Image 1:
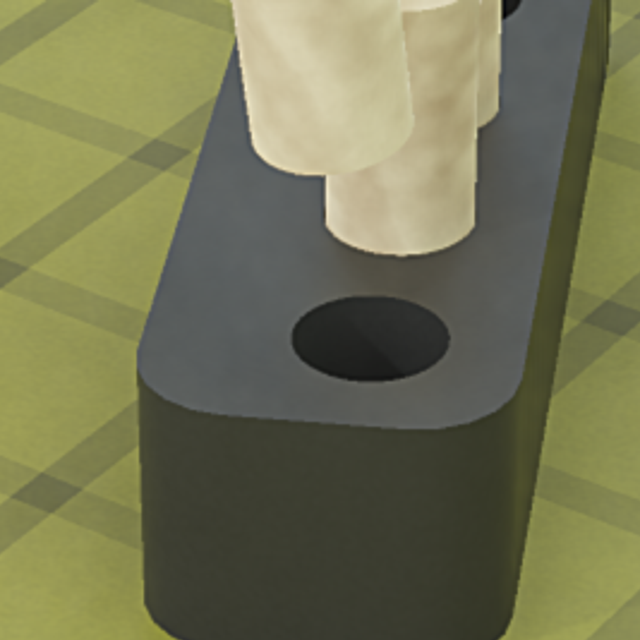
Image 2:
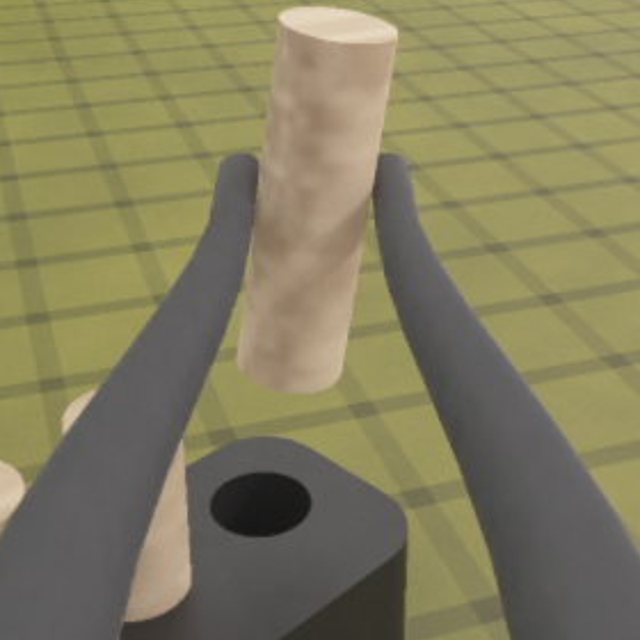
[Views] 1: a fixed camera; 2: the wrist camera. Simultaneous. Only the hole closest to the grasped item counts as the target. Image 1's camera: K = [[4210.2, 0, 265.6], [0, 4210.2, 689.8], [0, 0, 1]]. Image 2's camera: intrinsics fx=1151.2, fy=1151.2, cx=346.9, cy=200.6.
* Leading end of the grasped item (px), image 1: (332, 128)
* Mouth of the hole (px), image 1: (370, 338)
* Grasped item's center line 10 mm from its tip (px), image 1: (318, 22)
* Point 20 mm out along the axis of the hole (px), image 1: (372, 128)
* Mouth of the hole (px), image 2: (260, 503)
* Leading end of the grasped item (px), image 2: (289, 363)
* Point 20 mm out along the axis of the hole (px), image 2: (257, 372)
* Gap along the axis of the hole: 21.4 mm
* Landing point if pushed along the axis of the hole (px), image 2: (291, 503)
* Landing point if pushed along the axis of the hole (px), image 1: (332, 353)
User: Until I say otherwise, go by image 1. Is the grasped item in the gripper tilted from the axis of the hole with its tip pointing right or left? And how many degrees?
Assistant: 6° right
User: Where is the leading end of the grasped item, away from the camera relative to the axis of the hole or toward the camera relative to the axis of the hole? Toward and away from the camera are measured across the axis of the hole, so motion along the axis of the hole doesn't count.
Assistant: Toward
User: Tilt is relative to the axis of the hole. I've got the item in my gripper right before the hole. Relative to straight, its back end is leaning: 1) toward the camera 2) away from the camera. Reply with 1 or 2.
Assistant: 1
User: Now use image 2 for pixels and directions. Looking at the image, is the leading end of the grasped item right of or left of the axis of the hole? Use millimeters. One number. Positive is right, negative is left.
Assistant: 3.9
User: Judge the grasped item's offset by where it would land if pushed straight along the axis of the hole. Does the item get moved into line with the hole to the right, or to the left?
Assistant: left
